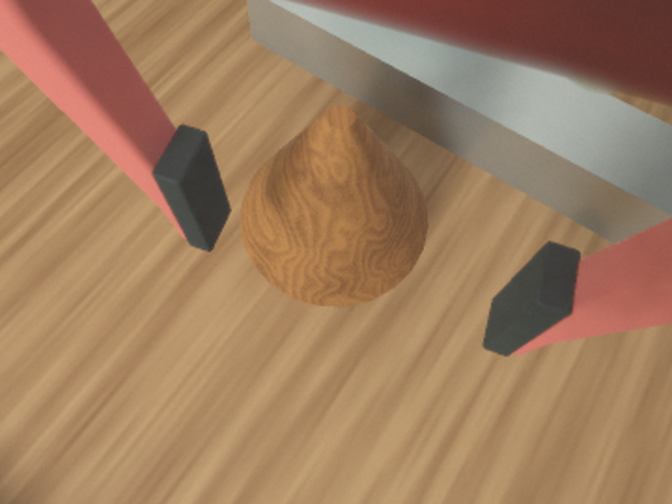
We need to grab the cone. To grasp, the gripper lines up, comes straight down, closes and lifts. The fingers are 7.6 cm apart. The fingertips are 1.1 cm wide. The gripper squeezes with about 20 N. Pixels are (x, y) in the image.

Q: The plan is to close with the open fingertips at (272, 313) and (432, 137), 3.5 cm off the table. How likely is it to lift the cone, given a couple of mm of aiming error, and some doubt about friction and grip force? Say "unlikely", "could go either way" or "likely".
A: unlikely
